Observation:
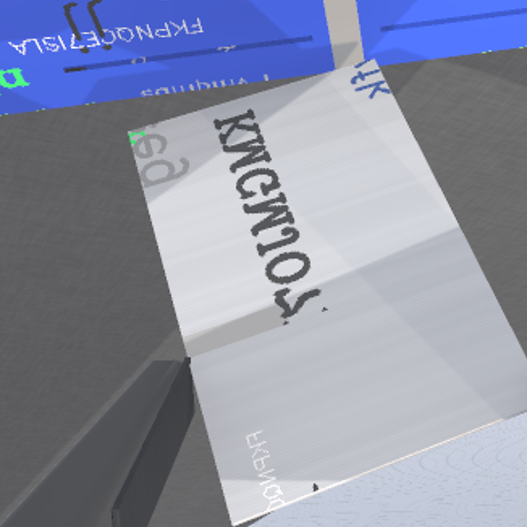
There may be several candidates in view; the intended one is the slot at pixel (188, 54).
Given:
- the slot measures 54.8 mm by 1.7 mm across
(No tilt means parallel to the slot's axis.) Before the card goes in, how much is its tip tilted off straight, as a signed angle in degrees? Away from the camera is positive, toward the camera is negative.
+4°
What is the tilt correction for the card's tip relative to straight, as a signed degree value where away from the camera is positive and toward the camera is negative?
-4°
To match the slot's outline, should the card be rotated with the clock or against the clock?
against
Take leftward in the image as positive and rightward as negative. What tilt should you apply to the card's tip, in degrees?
-13°
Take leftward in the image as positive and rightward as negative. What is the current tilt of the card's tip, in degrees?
13°
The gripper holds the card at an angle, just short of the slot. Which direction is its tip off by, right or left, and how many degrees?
Left, 13 degrees
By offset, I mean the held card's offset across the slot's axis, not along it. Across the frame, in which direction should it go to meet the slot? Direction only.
left
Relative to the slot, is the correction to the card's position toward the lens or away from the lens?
Away from the lens
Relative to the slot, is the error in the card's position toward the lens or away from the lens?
Toward the lens
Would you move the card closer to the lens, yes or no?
No
